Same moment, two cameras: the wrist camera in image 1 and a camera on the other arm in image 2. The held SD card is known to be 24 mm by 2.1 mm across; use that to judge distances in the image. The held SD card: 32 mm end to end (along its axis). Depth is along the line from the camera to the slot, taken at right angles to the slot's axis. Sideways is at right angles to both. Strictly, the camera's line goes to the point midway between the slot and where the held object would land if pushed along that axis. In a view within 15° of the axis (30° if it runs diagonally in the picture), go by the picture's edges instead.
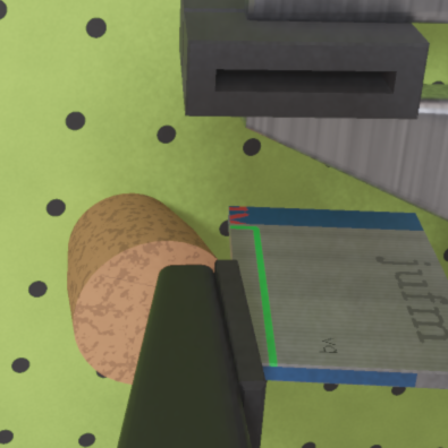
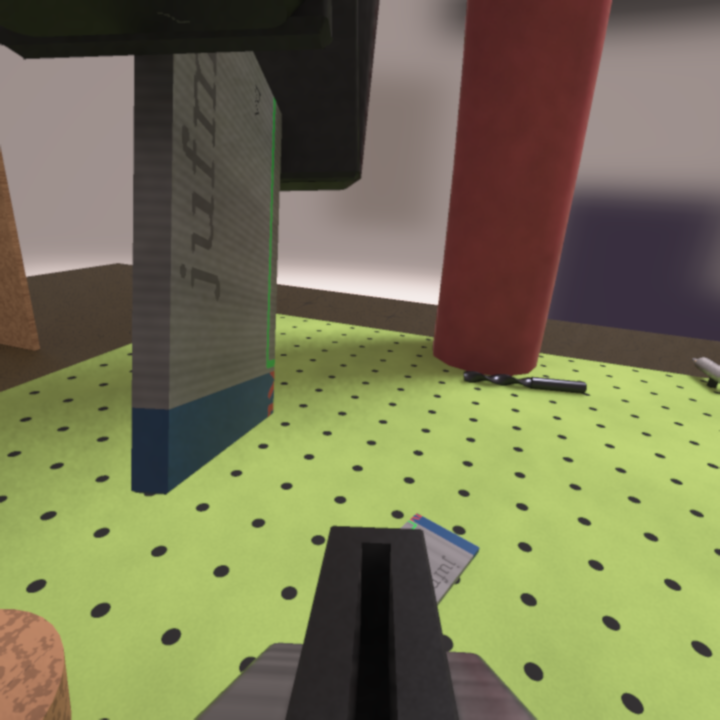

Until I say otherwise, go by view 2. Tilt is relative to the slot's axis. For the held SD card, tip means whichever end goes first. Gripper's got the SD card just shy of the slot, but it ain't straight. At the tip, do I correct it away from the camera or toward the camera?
Away
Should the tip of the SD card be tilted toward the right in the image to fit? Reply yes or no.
yes
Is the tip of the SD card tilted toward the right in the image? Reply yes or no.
no
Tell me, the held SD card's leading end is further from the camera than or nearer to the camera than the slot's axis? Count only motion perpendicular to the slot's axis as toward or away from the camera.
Further
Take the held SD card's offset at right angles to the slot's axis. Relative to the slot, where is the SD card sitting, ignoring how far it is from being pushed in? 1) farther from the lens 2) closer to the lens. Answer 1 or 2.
1
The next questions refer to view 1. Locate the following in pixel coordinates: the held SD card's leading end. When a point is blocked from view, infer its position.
(320, 215)
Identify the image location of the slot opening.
(305, 81)
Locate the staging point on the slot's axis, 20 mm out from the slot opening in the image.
(332, 142)
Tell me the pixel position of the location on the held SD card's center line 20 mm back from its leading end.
(345, 305)
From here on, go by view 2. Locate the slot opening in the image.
(374, 619)
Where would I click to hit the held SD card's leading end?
(225, 441)
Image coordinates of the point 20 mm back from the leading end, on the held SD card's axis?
(230, 194)
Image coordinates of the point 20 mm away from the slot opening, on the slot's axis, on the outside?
(379, 392)
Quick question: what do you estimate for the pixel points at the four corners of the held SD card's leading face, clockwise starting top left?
(130, 494), (254, 413), (273, 414), (167, 496)
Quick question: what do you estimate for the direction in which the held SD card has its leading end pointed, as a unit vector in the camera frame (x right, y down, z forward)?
[-0.04, 1.00, 0.07]
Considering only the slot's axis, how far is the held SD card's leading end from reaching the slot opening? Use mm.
15.6 mm
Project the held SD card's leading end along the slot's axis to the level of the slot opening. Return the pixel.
(228, 617)
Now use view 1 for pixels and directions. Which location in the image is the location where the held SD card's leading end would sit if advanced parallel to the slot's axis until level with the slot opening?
(301, 161)
